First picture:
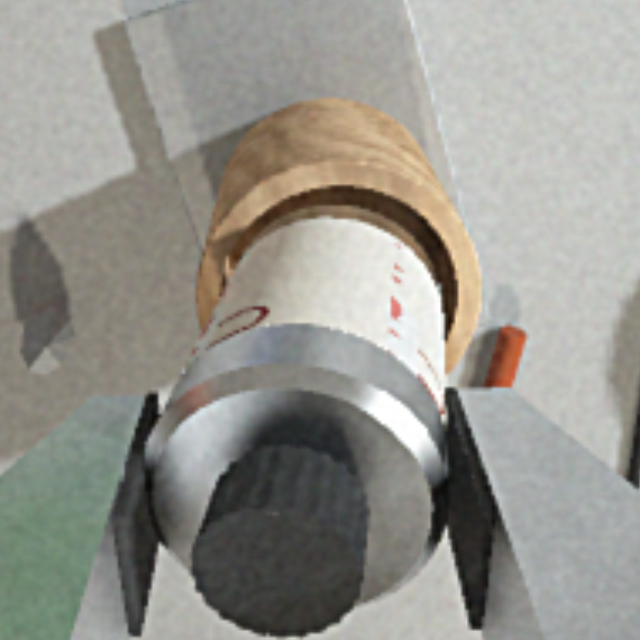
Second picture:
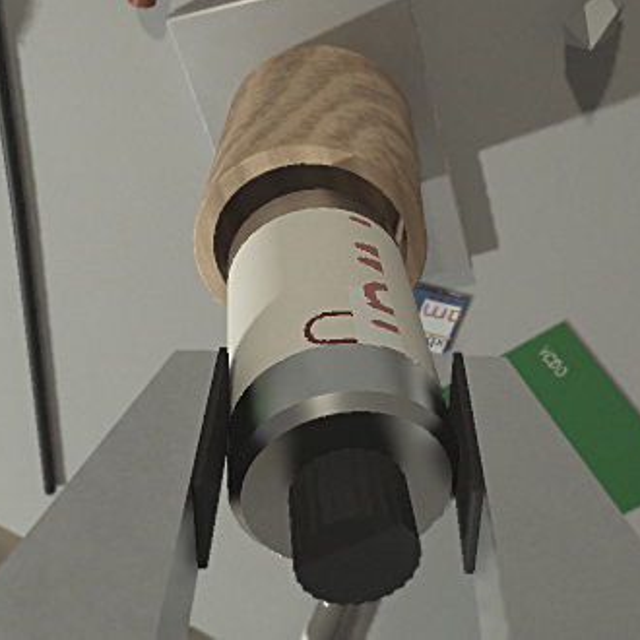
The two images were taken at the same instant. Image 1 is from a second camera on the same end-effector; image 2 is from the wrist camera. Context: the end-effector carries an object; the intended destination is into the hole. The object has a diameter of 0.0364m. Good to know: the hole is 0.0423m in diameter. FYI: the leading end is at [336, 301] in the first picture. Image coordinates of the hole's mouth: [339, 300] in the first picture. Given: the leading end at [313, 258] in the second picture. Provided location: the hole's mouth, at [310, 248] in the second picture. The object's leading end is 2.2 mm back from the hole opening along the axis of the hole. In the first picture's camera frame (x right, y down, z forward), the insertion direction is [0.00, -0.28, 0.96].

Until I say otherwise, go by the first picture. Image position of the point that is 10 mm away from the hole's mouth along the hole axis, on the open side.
[342, 324]
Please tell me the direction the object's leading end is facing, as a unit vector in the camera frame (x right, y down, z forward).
[0.13, -0.28, 0.95]
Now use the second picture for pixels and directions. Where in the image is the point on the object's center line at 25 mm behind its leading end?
[324, 333]
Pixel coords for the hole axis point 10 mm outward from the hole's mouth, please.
[308, 276]
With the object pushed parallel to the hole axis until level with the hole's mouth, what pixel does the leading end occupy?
[313, 252]
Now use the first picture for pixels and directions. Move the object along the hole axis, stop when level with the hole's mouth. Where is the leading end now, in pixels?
[335, 296]
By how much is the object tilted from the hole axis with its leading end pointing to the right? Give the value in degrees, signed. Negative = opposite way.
7
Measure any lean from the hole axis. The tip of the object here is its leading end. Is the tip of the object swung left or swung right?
It's swung right.
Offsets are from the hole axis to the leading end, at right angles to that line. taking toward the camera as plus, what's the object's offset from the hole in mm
+0.9 mm
